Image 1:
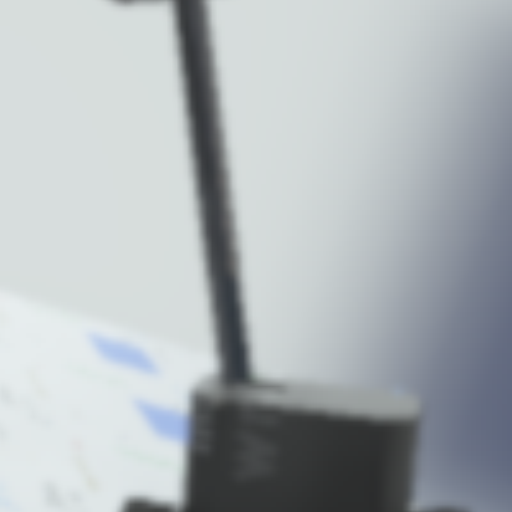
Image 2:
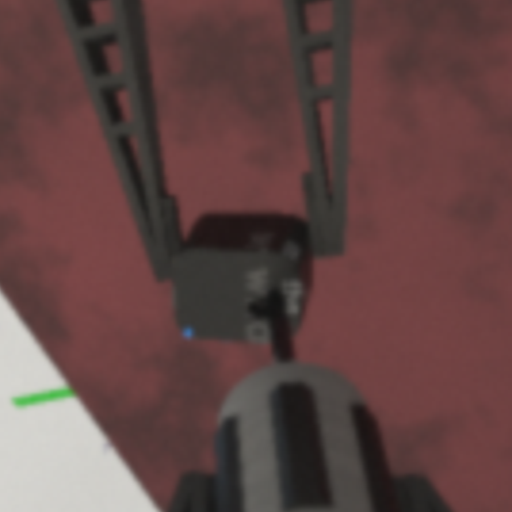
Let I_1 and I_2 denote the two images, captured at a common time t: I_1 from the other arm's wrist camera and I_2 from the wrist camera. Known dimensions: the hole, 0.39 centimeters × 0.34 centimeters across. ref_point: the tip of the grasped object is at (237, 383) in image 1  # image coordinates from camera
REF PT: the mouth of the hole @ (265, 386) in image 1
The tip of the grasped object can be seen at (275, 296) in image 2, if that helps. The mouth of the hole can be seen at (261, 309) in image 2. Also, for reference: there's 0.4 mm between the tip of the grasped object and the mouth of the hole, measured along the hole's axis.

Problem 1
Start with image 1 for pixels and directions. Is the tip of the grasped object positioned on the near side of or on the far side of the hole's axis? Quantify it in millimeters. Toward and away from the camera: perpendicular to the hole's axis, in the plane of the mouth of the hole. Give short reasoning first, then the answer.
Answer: Image 1: leading end at (237, 383), hole at (265, 386)
Image 2: leading end at (275, 296), hole at (261, 309)
Let g be the gap along the axis, d the offset away from image 1's camera, and s the offset to the right in image 1
s ≈ -2.6 mm
In image 1 it looks 0.0 mm out along the axis: 0.99 g + 0.16 d = 0.0
In image 2 it looks -2.7 mm out along the axis: 0.46 g + 0.81 d + 0.37 s = -2.7
Solving: g = 0.4 mm, d = -2.4 mm
Answer: near side, 2.4 mm
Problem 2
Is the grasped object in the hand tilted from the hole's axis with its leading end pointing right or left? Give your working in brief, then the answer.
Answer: Leading end at (237, 383)
30 mm back along its center line: (197, 62)
If it were straight, that would be at (264, 59)
The difference has a component of 67.3 px left
At about 11.05 px/mm, that's 67.3 / 11.05 = 6.1 mm
Its tail end leans asin(6.1 / 30) = 12° that way, so its leading end points right
Answer: right
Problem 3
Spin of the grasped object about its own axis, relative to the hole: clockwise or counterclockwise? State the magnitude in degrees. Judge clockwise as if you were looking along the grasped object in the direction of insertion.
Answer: Unclear from this view: probably between 36° clockwise and 11° counterclockwise. A closer look or another angle would help.
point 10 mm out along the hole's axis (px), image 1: (274, 280)
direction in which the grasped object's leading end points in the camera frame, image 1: [0.13, 0.99, 0.02]
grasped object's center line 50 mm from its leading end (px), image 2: (300, 471)
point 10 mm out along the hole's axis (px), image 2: (250, 337)
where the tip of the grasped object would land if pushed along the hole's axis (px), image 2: (275, 295)
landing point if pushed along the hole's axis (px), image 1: (236, 387)
